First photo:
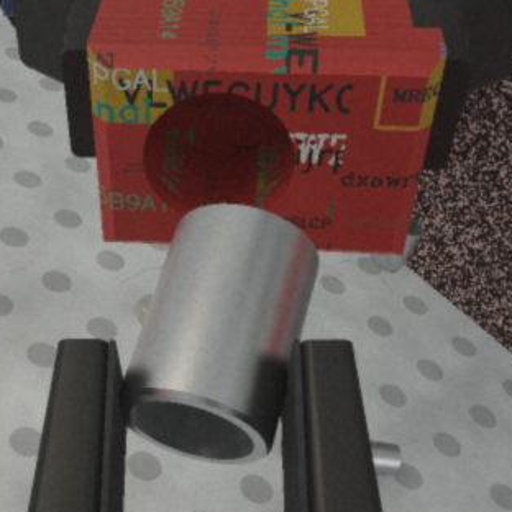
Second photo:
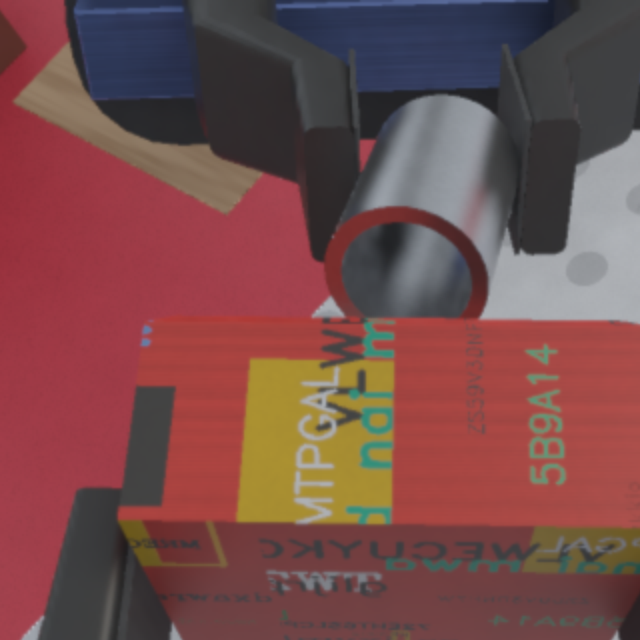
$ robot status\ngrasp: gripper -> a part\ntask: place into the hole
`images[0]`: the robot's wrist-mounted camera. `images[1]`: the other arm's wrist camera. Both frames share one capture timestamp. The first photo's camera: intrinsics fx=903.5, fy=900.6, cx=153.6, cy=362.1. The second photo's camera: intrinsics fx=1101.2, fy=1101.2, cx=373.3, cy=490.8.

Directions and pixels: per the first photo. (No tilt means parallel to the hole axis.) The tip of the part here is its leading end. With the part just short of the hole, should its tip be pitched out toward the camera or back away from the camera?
Back away from the camera
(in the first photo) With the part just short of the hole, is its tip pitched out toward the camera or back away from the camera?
Out toward the camera
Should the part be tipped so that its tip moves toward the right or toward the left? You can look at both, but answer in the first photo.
Its tip should move toward the left.
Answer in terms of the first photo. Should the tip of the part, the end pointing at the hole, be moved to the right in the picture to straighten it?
No
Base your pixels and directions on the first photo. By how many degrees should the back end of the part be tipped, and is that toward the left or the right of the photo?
11°, toward the right.
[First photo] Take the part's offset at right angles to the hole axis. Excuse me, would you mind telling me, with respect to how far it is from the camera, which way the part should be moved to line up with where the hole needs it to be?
Nearer the camera
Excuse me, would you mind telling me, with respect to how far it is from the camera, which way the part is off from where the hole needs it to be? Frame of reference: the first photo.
Too far from the camera
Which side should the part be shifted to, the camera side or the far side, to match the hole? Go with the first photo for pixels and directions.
The camera side, 2.5 mm.
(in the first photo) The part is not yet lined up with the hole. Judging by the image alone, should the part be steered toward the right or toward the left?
Toward the left
